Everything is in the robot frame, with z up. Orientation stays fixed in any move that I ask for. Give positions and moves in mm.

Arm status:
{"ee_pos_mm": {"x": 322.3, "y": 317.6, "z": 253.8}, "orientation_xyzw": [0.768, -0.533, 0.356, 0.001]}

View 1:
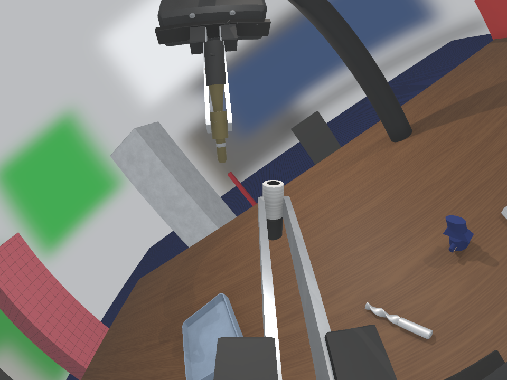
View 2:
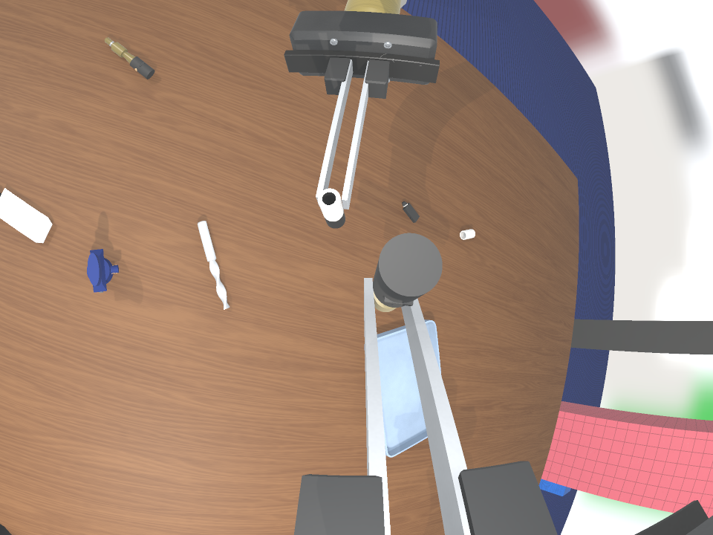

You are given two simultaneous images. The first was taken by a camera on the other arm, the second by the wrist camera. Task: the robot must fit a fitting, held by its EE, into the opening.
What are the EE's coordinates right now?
{"x": 322.3, "y": 317.6, "z": 253.8}

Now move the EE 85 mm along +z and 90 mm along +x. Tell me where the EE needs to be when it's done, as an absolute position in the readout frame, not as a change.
{"x": 412.3, "y": 317.6, "z": 338.8}
